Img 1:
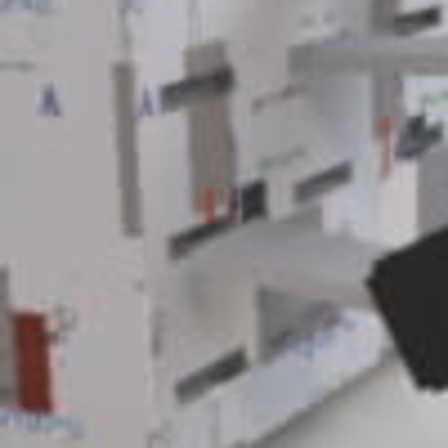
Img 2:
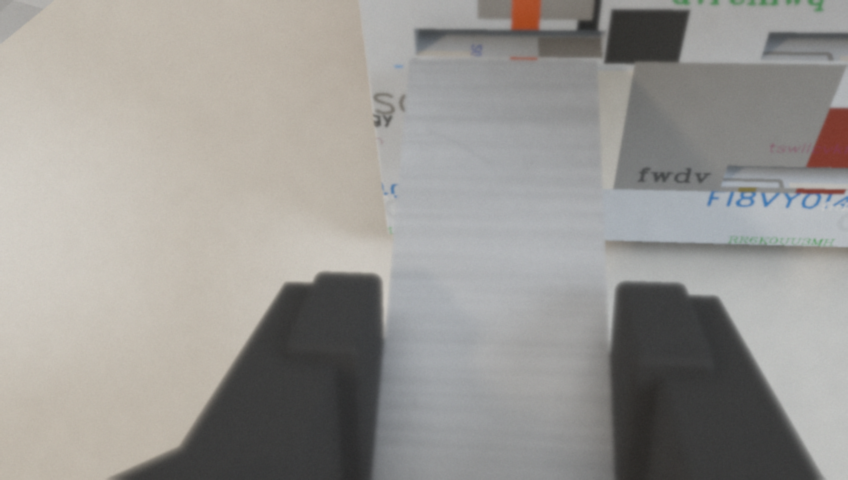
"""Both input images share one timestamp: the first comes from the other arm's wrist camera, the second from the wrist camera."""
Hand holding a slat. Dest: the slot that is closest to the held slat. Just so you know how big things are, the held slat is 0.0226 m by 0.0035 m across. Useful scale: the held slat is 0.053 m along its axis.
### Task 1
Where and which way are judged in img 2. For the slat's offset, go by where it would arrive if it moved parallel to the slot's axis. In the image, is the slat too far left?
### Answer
Yes

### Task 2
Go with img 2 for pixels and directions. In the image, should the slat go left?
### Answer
No

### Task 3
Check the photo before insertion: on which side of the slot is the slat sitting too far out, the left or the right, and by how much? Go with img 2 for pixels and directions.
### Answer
The left, 0.7 mm

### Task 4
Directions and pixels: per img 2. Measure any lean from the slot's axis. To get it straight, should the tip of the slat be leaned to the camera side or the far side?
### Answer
Lean it 8° to the far side.

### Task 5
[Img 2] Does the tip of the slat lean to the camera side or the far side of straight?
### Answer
It leans to the camera side, by 8°.
